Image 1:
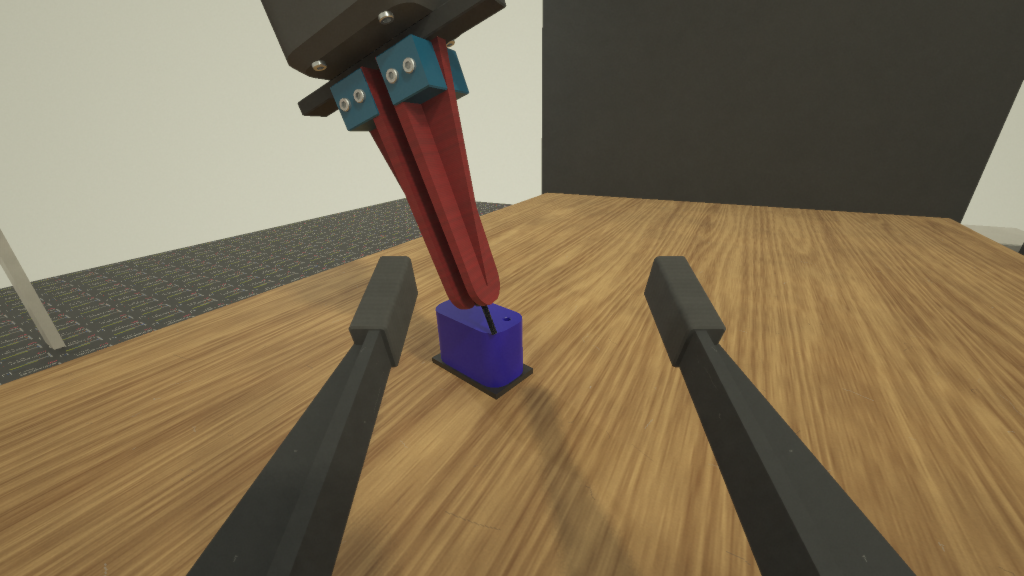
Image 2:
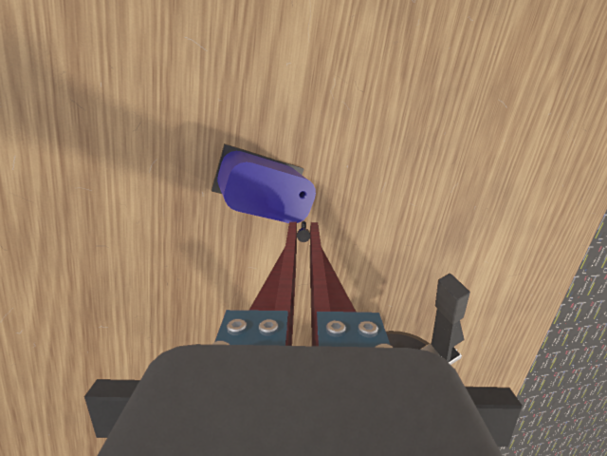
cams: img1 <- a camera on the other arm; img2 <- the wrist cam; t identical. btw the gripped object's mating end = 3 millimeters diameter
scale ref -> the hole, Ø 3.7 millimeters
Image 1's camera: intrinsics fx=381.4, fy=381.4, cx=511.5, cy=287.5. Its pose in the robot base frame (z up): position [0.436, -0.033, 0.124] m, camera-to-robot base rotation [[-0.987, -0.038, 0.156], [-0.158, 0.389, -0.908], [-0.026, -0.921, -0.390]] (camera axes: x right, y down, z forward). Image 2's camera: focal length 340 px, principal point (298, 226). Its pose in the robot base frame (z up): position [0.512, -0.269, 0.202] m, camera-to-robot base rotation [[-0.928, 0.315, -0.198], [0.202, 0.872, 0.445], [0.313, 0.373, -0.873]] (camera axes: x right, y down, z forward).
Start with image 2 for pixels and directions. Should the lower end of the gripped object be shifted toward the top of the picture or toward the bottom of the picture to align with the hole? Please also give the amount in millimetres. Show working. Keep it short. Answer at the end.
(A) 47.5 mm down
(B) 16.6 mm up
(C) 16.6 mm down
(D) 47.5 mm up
Tip at (303, 223), hole at (302, 194)
Gap along the axis ≈ 0.6 mm
Pushed straight in, it lands at (303, 223)
Its miss has a component of 28.1 px toward the bottom of the picture
Scale that way ≈ 1.69 px/mm
Offset = 28.1 / 1.69 = 16.6 mm
So: B

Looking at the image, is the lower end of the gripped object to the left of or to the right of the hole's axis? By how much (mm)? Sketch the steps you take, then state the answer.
Tip at (303, 223), hole at (302, 194)
Gap along the axis ≈ 0.6 mm
Pushed straight in, it lands at (303, 223)
Its miss has a component of 0.8 px to the right
Scale that way ≈ 1.71 px/mm
Offset = 0.8 / 1.71 = 0.5 mm
So: 0.5 mm right

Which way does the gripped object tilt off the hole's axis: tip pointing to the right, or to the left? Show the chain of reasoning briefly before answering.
Tip at (303, 223)
10 mm back along its center line: (303, 230)
If it were straight, that would be at (309, 230)
The difference has a component of 5.8 px to the left
At about 1.77 px/mm, that's 5.8 / 1.77 = 3.3 mm
Its back end leans asin(3.3 / 10) = 19° that way, so its tip points to the right
So: Right

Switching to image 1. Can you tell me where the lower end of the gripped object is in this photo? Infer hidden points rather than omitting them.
(494, 333)

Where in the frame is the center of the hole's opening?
(506, 318)

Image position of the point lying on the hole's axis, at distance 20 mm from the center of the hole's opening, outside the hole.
(505, 282)

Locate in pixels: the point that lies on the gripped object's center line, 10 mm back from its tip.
(487, 314)

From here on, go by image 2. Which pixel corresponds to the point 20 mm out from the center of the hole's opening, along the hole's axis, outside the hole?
(315, 206)

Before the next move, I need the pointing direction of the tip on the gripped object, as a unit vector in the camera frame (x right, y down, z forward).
[0.02, -0.37, 0.93]

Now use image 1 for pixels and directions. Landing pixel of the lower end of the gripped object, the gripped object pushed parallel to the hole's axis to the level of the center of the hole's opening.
(494, 334)
